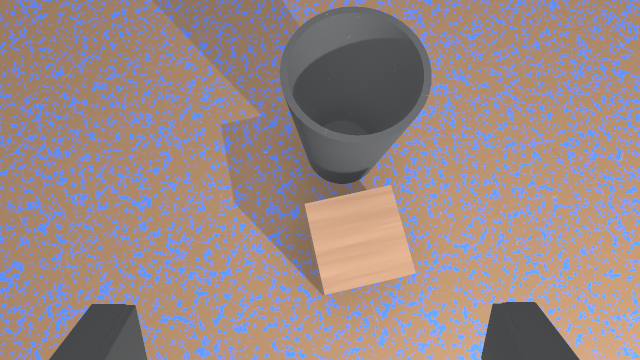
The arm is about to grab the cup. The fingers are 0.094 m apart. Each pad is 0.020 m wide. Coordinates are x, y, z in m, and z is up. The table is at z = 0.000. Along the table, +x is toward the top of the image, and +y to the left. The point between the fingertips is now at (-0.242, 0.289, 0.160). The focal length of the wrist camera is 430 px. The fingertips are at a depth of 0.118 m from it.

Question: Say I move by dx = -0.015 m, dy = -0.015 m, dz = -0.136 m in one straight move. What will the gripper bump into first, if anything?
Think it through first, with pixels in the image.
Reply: Path of the gripper's tip: (315, 331) to (341, 342)
Height above the table: 0.160 m to 0.024 m
Nothing is in the way.
Answer: Nothing

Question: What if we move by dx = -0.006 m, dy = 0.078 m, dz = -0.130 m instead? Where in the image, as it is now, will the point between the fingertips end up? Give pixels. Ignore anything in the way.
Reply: (175, 326)
